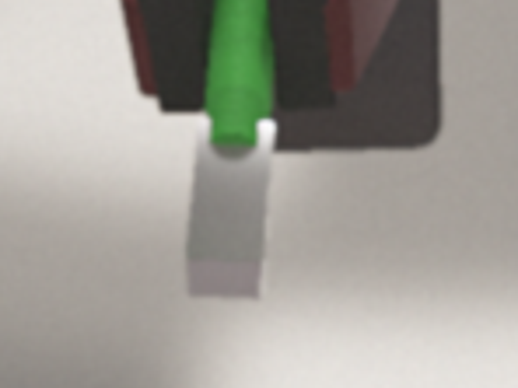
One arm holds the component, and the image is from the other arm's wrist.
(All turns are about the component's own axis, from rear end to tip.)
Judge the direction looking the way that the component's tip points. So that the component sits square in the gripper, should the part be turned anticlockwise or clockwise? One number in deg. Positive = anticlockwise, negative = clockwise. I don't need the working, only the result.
-8
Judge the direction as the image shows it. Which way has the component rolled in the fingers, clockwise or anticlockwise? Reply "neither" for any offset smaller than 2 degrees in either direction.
clockwise
